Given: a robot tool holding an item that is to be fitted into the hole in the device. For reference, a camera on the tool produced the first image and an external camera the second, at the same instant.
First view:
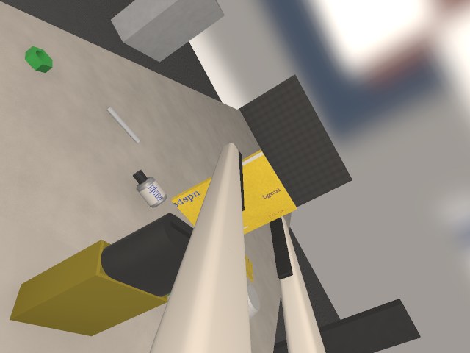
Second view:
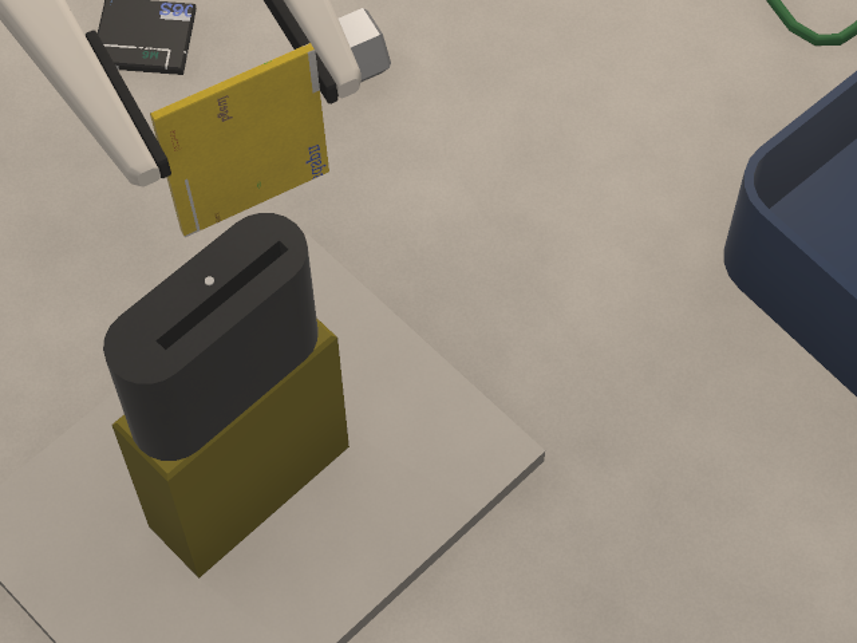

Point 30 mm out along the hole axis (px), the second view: (207, 220)
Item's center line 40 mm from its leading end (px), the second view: (235, 92)
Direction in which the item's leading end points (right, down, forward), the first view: [-0.86, 0.46, 0.24]
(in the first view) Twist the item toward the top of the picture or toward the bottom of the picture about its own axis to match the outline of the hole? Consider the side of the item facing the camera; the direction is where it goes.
Down
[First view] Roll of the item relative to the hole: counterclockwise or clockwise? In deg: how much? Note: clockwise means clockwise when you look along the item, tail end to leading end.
Clockwise, 16°
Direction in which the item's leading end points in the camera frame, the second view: [0.02, 0.46, 0.89]
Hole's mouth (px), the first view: (192, 238)
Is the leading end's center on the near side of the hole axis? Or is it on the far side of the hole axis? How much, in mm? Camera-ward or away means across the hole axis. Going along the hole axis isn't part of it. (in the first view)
Near side, 16 mm
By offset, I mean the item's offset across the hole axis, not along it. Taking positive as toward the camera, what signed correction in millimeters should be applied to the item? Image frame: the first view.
-16 mm
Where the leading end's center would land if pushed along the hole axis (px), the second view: (260, 230)
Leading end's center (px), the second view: (255, 201)
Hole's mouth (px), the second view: (223, 294)
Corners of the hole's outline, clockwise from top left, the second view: (155, 340), (279, 240), (288, 249), (165, 350)
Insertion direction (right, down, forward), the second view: [0.01, 0.47, 0.88]
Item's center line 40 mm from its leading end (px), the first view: (272, 184)
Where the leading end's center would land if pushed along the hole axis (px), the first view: (172, 235)
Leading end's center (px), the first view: (193, 224)
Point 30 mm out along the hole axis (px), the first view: (242, 212)
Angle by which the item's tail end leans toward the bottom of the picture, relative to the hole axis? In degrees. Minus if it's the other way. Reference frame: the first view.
0
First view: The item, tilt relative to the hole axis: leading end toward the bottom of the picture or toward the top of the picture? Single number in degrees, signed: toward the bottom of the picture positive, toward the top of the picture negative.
0
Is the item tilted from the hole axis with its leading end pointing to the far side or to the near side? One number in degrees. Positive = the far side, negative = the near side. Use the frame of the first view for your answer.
-1
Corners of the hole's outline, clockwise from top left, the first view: (170, 221), (210, 247), (211, 252), (170, 226)
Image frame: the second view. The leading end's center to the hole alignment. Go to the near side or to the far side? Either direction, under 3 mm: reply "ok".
Near side
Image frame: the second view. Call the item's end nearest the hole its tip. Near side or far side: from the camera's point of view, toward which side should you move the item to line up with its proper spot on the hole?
Near side
